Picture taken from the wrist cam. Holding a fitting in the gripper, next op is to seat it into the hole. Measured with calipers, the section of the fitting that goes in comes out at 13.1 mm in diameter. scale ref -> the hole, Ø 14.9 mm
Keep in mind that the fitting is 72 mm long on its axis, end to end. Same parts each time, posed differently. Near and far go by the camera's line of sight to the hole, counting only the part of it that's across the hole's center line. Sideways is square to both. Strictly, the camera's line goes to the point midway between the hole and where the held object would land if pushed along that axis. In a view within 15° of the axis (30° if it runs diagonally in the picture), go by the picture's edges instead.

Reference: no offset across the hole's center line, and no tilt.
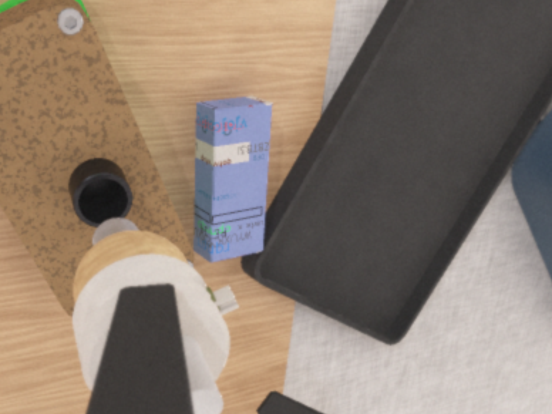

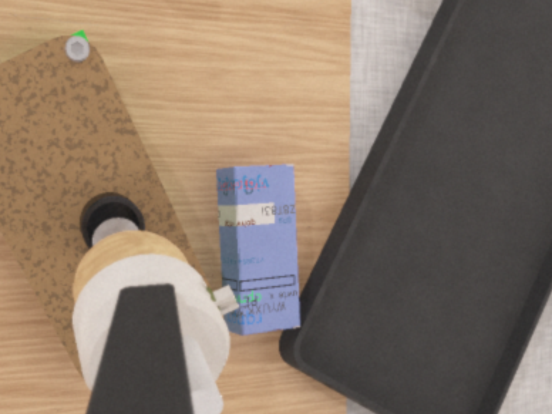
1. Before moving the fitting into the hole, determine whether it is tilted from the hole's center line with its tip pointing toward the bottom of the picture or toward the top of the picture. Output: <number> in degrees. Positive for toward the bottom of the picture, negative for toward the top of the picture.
-20
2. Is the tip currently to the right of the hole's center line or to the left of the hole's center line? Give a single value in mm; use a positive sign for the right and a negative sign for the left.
0
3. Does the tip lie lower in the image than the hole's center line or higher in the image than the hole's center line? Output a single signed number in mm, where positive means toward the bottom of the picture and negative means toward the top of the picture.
2
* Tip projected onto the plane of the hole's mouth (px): [113, 234]

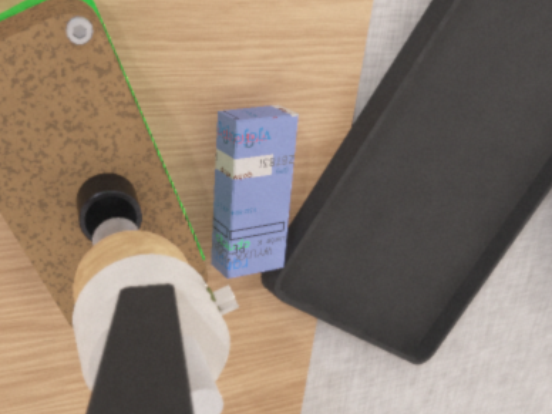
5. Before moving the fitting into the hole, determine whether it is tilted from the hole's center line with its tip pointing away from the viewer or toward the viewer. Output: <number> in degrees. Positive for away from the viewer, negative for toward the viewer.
1
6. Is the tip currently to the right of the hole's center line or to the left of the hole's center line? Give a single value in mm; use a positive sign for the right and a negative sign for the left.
0
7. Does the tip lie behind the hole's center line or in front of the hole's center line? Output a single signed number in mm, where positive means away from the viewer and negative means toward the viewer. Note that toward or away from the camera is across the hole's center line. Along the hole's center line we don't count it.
0
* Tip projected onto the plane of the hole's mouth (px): [112, 220]

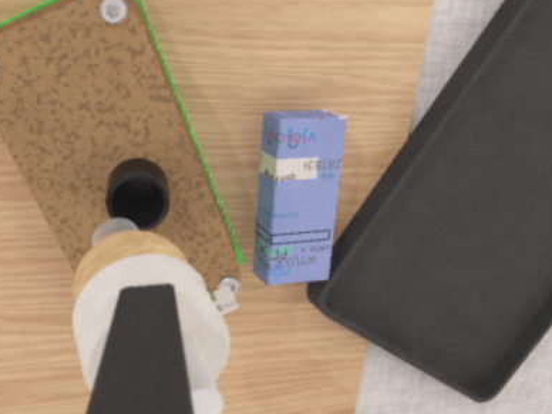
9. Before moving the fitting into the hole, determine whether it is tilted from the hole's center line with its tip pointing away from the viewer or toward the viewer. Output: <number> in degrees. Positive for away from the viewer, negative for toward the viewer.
-2
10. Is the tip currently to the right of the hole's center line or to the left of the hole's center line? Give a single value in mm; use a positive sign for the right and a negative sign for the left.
-6
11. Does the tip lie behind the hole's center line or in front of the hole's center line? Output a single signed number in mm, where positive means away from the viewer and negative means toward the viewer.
6
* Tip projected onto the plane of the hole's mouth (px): [117, 223]

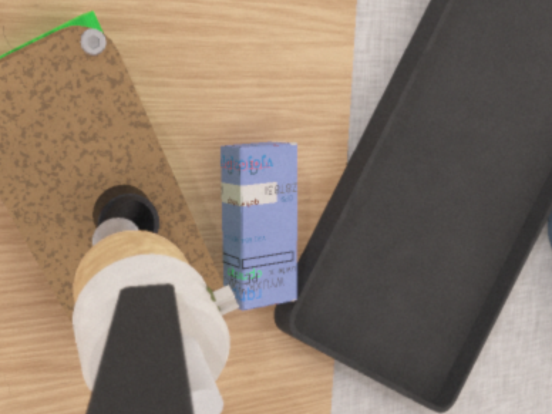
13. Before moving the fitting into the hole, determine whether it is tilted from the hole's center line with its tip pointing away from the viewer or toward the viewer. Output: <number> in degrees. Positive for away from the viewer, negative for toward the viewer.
-11
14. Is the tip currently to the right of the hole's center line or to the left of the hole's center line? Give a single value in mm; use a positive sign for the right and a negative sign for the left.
-5
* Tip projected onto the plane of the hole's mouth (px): [110, 227]

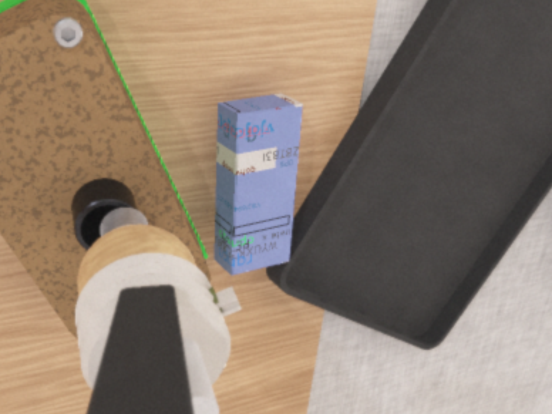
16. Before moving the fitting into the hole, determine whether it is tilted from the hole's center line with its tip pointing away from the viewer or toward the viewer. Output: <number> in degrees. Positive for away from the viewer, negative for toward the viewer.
1
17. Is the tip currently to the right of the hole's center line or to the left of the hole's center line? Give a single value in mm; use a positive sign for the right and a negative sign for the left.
4
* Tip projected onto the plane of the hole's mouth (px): [123, 225]

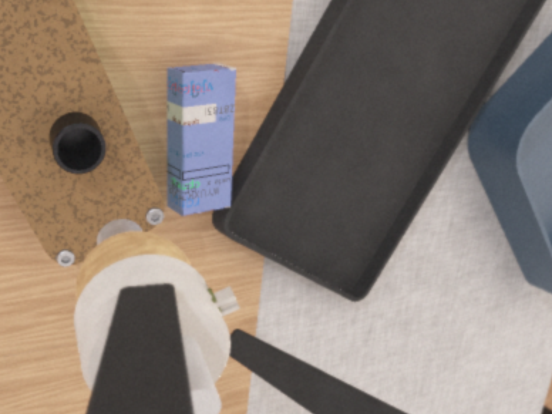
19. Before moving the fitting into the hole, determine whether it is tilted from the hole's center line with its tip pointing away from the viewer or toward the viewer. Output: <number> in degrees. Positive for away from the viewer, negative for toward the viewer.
1
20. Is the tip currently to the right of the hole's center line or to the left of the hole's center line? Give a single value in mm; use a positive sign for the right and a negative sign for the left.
3
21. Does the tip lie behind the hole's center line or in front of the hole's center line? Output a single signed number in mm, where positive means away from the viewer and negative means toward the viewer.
4
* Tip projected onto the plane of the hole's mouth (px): [90, 158]

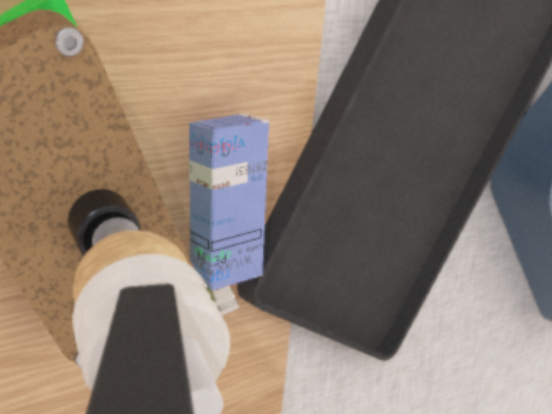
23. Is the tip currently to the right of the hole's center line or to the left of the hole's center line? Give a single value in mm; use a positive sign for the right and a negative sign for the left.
1
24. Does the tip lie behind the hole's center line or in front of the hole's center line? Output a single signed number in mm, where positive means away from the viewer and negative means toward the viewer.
1
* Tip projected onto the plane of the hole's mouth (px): [115, 237]
